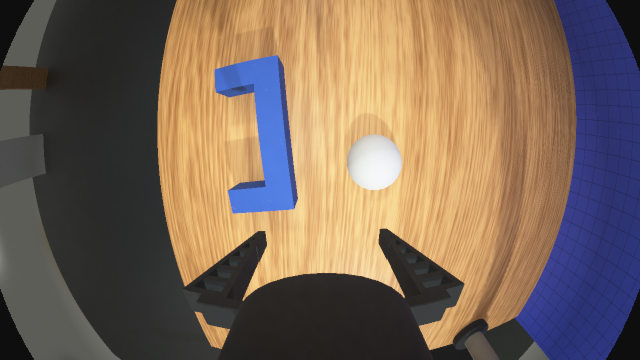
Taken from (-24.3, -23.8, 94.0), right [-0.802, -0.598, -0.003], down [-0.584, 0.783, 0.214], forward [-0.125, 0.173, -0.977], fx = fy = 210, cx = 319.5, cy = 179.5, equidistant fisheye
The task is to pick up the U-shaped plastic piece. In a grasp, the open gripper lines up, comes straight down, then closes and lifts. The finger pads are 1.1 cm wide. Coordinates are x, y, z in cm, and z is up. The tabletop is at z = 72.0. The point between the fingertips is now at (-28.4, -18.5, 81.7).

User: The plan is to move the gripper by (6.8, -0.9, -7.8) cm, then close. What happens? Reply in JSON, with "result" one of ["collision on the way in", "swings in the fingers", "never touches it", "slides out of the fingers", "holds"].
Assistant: {"result": "holds"}
